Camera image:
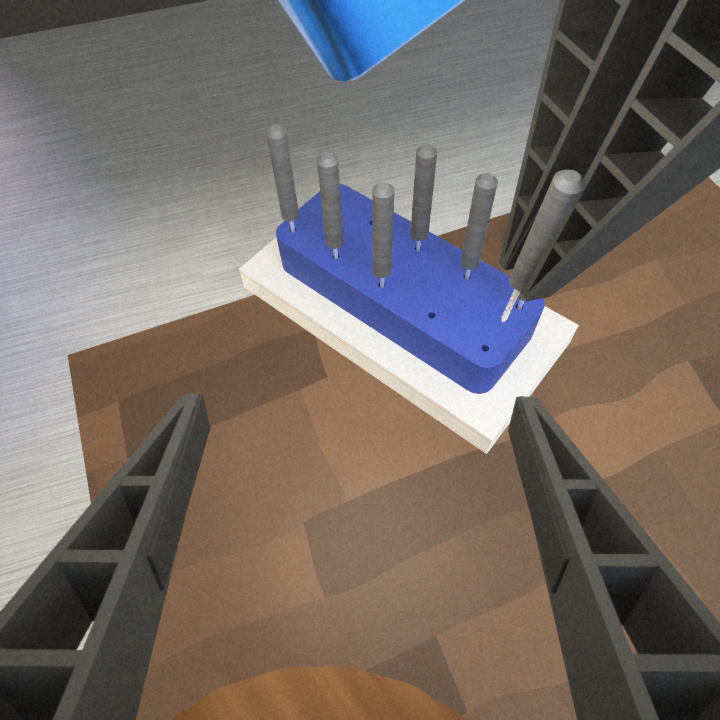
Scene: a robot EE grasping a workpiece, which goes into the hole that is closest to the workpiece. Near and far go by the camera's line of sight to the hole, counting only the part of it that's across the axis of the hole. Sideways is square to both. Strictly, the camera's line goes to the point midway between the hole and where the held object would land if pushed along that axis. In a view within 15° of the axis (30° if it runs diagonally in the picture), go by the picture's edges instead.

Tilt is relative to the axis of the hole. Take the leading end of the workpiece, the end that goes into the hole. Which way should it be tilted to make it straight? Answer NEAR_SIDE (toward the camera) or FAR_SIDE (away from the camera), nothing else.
NEAR_SIDE

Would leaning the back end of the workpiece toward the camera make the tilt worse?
Yes

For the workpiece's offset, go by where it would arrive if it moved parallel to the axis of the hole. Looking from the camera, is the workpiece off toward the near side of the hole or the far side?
Near side

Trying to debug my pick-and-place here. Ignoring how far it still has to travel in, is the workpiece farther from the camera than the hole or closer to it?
Closer

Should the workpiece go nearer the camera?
No

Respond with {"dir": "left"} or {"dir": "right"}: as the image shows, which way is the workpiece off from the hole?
{"dir": "right"}

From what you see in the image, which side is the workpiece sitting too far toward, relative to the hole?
The right

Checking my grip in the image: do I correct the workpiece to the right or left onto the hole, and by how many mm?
Left, 3 mm

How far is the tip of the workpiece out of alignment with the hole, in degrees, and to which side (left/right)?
4 degrees, left
